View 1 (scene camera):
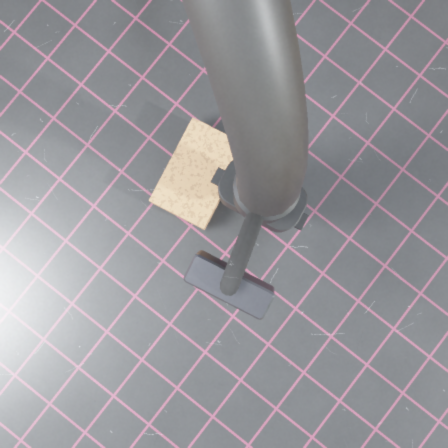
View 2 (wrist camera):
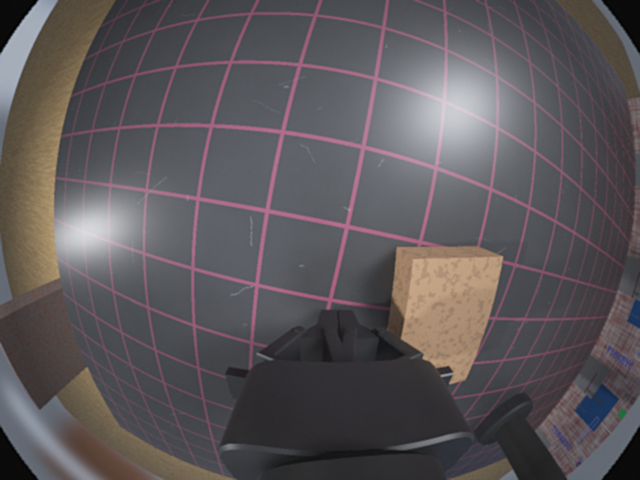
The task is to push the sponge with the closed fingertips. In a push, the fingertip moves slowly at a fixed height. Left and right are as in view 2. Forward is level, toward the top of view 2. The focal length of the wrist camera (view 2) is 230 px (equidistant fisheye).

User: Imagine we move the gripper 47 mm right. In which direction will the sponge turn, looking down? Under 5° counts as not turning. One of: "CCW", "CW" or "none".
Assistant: none

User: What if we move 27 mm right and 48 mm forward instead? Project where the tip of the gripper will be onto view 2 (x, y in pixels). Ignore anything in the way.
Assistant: (385, 245)

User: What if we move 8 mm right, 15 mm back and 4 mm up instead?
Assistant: (348, 344)
